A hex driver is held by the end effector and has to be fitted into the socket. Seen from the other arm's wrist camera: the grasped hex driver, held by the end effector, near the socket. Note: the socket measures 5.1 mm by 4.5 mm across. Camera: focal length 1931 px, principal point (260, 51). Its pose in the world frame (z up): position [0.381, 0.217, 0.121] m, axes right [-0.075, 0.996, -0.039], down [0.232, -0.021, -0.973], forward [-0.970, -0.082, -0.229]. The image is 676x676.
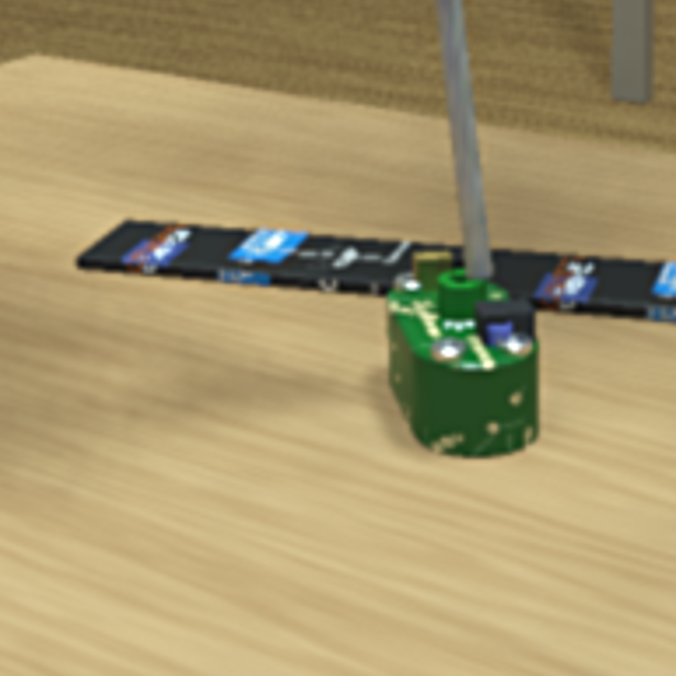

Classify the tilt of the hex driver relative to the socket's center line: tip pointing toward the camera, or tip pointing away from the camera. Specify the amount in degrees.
Toward, 3°
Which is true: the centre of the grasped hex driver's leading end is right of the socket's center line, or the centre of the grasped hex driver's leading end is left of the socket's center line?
Right
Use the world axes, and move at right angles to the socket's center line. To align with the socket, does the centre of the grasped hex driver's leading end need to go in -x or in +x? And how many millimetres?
-x, 0.2 mm
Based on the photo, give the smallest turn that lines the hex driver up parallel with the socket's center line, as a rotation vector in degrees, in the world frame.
[-5, 3, 0]
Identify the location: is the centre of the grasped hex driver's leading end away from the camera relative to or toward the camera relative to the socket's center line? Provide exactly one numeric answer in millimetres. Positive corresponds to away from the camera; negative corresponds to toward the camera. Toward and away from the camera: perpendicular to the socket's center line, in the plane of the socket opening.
-0.2
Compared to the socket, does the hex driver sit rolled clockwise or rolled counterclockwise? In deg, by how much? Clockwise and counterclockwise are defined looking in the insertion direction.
Unclear from this view: probably between 13° clockwise and 49° counterclockwise. I'd look again from closer, or from another side.
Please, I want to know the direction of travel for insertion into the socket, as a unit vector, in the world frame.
[0.00, 0.00, -1.00]
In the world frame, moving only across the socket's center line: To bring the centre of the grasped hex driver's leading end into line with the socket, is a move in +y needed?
No
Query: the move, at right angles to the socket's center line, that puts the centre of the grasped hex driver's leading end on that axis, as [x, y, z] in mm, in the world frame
[-0.2, -3.1, 0.0]
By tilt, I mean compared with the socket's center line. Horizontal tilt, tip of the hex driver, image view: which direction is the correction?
Left
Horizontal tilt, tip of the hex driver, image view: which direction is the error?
Right
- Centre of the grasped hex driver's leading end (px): (479, 276)
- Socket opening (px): (462, 278)
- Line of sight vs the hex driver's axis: 73°
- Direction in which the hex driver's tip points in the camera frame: [0.13, 0.98, 0.16]
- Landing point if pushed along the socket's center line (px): (479, 278)
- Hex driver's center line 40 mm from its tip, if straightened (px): (476, 56)
